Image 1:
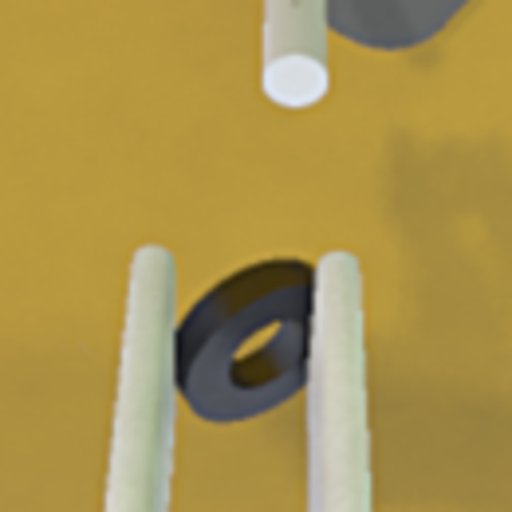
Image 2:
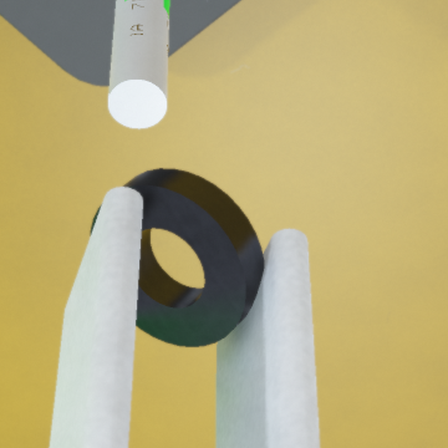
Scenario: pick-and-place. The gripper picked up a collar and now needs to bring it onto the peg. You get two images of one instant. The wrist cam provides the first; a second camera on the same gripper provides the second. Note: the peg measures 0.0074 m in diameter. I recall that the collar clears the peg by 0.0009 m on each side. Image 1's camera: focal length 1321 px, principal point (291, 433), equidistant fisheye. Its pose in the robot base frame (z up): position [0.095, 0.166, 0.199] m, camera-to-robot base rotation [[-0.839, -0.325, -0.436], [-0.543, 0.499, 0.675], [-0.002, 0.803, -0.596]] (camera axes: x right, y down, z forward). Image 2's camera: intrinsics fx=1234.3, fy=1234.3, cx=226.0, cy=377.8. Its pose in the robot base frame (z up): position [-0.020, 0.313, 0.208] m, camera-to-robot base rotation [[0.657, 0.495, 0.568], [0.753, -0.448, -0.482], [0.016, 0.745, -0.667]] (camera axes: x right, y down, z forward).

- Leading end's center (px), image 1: (245, 326)
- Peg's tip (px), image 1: (295, 81)
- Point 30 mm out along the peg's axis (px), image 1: (295, 268)
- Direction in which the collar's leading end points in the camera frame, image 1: [-0.52, -0.70, 0.48]
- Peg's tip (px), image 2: (137, 104)
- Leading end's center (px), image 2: (187, 249)
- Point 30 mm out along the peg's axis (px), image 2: (128, 268)
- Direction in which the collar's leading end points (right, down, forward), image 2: [0.48, -0.52, 0.70]
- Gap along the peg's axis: 32.2 mm
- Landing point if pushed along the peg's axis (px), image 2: (188, 72)
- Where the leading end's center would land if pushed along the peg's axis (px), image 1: (252, 122)
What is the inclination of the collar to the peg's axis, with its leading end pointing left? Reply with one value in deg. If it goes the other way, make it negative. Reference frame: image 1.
32
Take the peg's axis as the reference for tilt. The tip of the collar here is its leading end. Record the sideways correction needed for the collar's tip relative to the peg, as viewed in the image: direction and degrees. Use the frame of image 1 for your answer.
Right, 32°
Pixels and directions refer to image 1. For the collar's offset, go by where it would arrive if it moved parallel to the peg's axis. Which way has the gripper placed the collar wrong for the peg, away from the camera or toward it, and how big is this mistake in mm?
Away from the camera, 6.4 mm.
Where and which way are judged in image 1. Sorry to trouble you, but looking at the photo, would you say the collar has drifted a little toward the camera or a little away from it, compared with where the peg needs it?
away
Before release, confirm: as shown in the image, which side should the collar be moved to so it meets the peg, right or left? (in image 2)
Left
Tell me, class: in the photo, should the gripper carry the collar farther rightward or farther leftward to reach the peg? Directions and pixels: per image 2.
It should carry it farther leftward.
